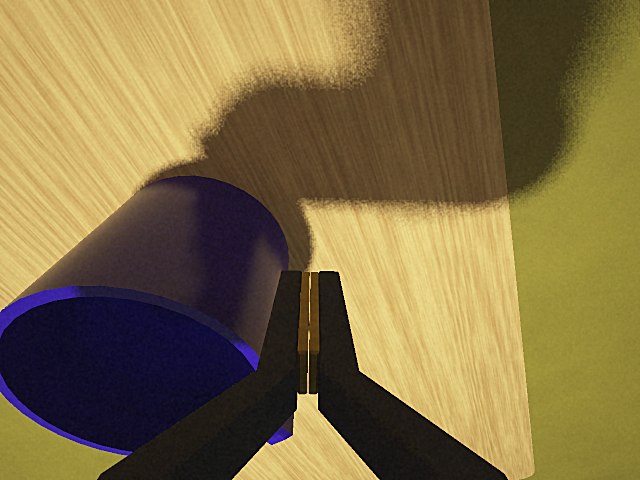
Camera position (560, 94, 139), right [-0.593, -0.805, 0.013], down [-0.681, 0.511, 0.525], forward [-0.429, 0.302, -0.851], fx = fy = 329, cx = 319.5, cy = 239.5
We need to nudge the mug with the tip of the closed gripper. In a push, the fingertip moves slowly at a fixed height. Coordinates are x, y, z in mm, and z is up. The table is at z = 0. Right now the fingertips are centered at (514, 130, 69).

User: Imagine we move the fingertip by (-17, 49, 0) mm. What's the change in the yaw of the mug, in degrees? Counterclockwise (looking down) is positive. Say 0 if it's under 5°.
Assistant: -22

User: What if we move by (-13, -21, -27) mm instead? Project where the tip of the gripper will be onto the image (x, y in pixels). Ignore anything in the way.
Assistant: (382, 234)

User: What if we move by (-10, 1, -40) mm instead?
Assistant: (324, 240)

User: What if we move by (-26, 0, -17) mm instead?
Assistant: (355, 304)

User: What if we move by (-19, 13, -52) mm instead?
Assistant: (314, 254)
